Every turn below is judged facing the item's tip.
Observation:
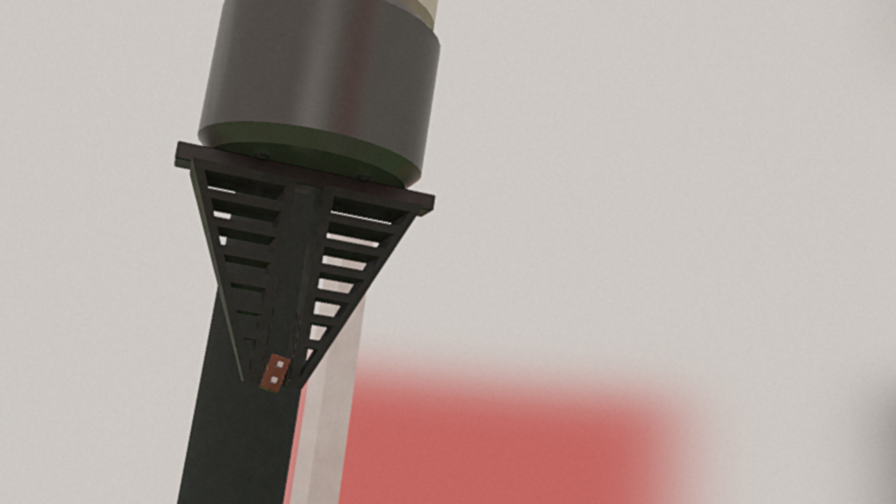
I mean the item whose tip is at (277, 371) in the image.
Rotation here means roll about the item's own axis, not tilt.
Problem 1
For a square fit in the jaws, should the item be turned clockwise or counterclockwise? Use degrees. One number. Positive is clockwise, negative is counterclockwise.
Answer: -11
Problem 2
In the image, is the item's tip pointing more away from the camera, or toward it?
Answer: toward
